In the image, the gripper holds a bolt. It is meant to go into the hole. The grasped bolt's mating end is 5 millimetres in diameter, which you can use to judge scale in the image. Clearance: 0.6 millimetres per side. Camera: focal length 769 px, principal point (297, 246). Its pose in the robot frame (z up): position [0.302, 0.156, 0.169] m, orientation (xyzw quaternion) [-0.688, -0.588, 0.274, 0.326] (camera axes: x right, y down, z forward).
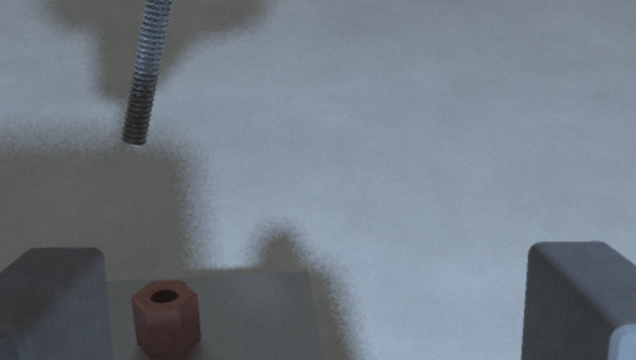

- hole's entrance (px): (164, 294)
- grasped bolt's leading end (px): (133, 142)
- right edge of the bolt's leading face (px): (145, 144)
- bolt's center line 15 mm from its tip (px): (146, 67)
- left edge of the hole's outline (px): (150, 296)
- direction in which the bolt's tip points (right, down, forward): [-0.26, 0.88, 0.39]
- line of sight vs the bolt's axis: 71°
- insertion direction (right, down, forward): [0.01, 0.88, 0.47]
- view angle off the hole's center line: 59°
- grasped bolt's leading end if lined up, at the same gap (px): (146, 128)
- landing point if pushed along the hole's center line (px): (153, 313)
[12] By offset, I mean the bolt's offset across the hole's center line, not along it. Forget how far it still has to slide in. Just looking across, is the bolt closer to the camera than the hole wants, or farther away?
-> closer
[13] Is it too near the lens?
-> Yes
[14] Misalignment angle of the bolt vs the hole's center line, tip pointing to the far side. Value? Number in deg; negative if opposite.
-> -1
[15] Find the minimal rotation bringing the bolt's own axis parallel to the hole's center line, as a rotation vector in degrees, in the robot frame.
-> [16, 2, 3]
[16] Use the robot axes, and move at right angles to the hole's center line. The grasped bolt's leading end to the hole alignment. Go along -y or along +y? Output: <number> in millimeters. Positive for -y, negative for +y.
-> -2
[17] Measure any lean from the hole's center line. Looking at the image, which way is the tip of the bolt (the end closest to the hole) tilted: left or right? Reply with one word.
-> left
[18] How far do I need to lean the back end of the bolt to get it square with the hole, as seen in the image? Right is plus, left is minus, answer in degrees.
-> -16°
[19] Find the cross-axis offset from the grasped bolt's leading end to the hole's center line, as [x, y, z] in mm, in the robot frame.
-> [-7.5, 2.4, -1.5]
